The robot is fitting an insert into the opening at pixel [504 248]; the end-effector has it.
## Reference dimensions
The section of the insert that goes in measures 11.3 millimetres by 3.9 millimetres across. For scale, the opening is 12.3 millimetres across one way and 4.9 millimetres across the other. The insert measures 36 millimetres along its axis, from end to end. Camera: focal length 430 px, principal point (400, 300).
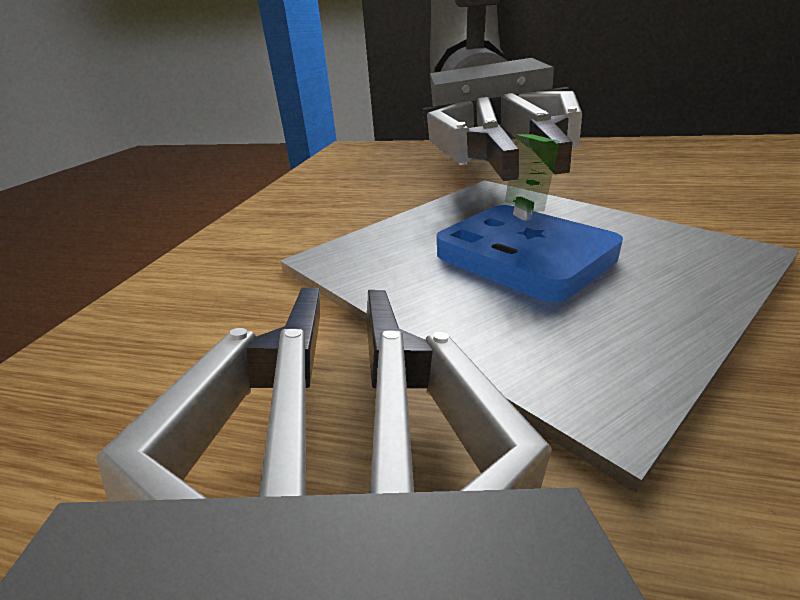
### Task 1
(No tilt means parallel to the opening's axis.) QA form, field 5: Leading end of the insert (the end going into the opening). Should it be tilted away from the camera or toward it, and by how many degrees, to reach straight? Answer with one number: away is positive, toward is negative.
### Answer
5°
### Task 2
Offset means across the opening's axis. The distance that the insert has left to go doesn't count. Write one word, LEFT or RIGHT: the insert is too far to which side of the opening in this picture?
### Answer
RIGHT
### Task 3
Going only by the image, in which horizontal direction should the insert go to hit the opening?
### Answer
Leftward
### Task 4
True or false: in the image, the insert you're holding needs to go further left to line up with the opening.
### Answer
True
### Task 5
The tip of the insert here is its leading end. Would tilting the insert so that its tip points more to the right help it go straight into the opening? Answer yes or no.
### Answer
yes
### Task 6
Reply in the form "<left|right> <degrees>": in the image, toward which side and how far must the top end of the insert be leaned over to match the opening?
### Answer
left 6
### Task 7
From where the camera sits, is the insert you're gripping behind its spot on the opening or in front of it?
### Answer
Behind
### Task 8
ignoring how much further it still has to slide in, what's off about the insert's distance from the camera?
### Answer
it's too far
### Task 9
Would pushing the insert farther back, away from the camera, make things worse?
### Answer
Yes
